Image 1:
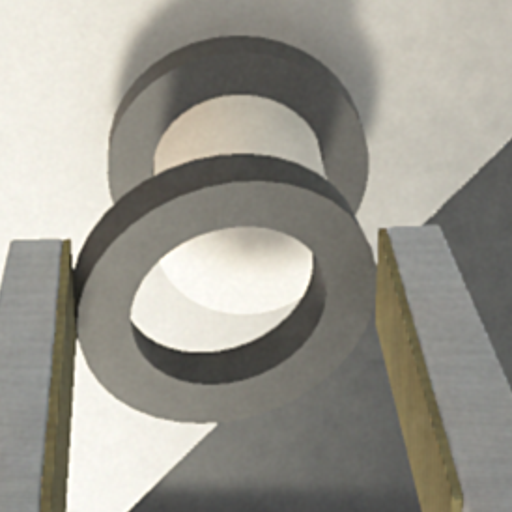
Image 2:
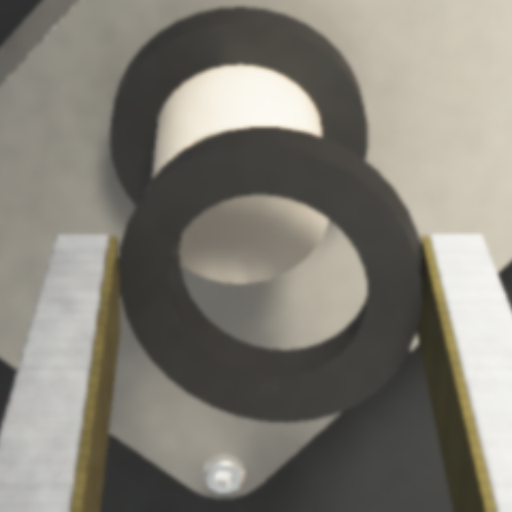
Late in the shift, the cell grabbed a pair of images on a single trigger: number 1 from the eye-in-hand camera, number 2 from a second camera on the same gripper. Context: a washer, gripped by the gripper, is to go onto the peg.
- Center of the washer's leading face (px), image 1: (218, 276)
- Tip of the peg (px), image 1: (246, 238)
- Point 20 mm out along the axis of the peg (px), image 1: (260, 351)
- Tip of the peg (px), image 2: (240, 207)
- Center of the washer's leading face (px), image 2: (274, 263)
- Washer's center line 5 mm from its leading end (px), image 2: (267, 287)
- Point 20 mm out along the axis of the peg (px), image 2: (241, 321)
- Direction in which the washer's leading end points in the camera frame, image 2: [0.18, -0.26, 0.95]
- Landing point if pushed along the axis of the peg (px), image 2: (271, 216)
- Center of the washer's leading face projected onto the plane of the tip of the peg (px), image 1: (214, 230)
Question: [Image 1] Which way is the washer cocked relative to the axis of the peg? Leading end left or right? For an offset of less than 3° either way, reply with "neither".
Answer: Left
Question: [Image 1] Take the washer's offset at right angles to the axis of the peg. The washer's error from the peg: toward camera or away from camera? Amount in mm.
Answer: Toward camera, 1 mm.
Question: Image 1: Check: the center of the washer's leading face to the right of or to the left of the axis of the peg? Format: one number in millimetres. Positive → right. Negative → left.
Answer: -3
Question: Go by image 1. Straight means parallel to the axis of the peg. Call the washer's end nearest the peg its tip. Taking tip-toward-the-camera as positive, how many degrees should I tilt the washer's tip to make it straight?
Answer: -7 degrees
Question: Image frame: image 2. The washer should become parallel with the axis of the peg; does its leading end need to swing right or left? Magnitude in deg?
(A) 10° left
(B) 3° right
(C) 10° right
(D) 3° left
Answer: A
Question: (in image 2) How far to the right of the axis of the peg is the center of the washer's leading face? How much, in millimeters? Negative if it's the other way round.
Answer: +3
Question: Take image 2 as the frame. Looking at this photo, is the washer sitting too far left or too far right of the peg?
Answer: It's sitting too far right.
